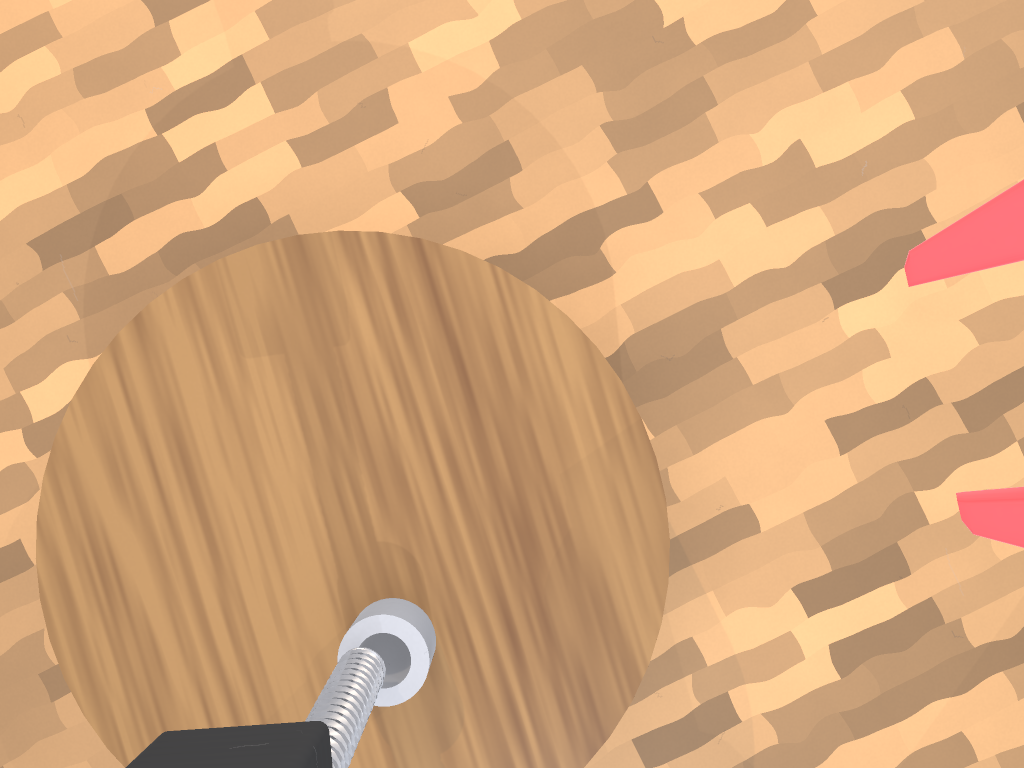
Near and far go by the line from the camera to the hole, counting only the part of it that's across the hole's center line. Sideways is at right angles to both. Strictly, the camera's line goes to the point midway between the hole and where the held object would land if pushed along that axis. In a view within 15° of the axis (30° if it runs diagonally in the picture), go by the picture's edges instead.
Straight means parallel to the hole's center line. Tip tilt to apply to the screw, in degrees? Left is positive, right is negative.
-1.8°
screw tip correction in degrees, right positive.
1.8
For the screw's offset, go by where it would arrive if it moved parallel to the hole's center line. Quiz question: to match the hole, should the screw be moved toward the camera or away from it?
Toward it
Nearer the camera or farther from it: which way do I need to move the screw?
Nearer the camera.
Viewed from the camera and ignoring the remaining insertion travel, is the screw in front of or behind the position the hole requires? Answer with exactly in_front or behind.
behind
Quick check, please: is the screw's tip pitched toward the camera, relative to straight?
Yes
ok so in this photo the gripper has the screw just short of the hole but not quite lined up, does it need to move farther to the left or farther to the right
farther to the right
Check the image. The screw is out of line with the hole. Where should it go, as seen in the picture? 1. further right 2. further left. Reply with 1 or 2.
1
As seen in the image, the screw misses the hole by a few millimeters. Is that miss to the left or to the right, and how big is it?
To the left, 3.0 mm
